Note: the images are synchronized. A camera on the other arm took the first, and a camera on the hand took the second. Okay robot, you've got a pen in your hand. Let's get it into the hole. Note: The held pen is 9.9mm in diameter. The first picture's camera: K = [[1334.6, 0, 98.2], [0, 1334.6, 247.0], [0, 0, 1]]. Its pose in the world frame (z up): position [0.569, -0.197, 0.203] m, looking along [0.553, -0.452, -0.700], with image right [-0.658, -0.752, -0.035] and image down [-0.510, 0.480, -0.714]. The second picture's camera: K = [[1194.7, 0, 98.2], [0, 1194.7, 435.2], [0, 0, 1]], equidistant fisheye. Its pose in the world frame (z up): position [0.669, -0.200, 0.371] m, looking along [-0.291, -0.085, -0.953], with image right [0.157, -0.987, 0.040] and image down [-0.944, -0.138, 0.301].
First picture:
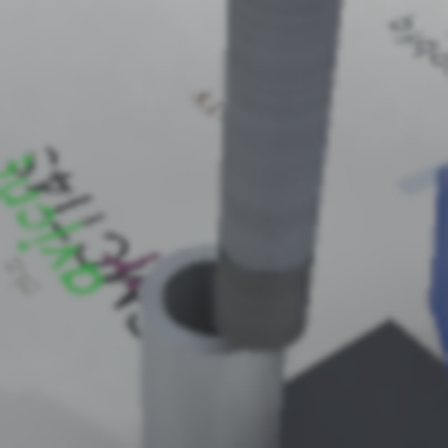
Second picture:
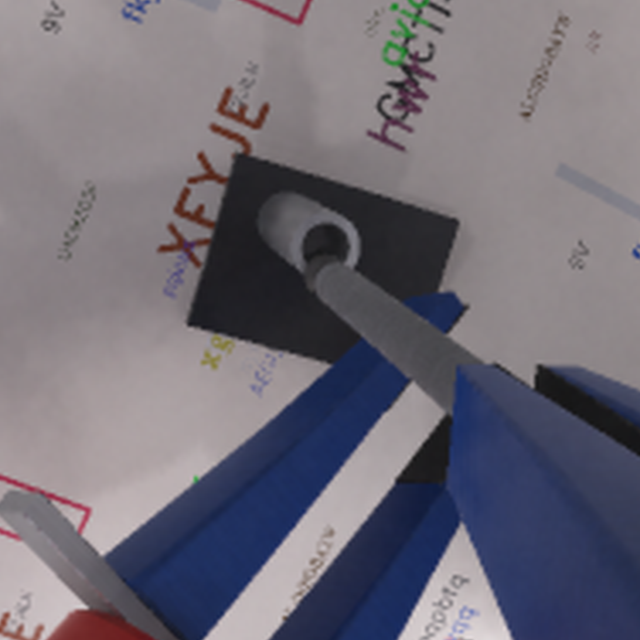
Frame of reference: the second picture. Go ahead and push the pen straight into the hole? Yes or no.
No. Move the pen 6.4 mm up in the image. Then slide it straight in.
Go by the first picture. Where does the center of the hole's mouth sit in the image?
[214, 297]
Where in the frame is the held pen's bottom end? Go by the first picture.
[260, 324]
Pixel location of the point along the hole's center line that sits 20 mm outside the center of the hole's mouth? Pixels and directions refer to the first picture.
[219, 159]
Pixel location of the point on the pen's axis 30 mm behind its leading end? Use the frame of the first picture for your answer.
[277, 105]
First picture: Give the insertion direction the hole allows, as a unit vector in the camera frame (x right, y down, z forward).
[0.04, 0.71, 0.70]
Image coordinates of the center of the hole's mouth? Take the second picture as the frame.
[325, 247]
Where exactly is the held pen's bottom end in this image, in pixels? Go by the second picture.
[323, 274]
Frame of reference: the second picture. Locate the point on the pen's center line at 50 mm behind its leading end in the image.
[379, 318]
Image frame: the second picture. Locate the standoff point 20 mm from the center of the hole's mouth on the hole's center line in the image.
[346, 261]
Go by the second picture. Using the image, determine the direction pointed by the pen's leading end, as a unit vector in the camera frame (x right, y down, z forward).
[-0.04, -0.30, 0.95]
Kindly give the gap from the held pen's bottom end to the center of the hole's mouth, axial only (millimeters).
0.2 mm
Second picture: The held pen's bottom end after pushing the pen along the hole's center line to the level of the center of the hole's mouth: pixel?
[323, 274]
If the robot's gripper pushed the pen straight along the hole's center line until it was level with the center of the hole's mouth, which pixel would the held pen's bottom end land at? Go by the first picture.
[260, 325]
